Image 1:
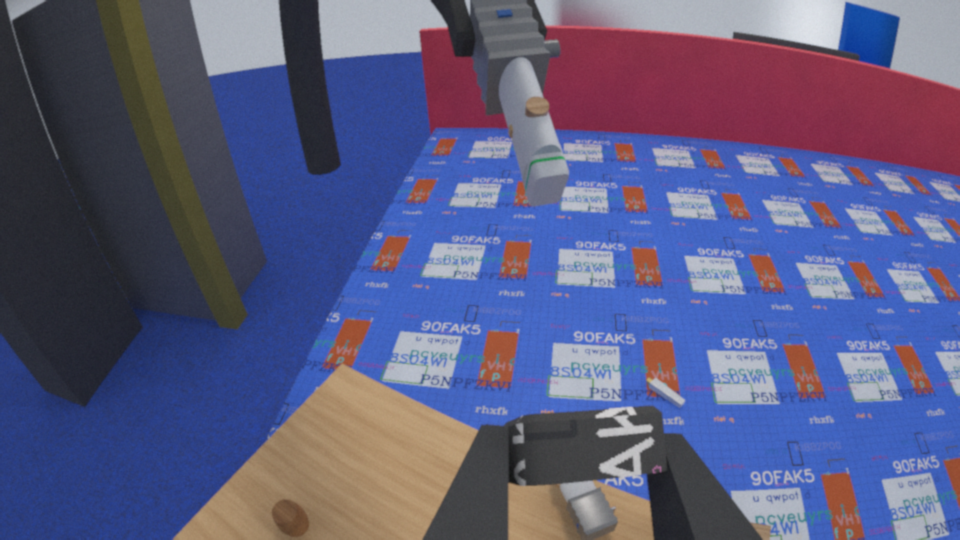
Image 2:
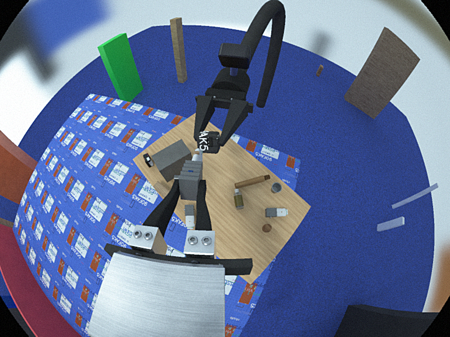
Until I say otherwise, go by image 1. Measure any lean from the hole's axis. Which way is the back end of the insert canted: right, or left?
It's canted left.
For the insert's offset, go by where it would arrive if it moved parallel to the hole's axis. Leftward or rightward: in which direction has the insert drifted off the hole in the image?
Rightward
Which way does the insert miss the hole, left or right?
right
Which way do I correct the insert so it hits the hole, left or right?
left
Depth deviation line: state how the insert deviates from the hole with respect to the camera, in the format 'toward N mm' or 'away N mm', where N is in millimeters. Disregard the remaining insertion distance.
toward 6.6 mm
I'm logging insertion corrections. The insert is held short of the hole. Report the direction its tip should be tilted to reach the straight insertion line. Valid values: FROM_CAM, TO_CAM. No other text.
TO_CAM
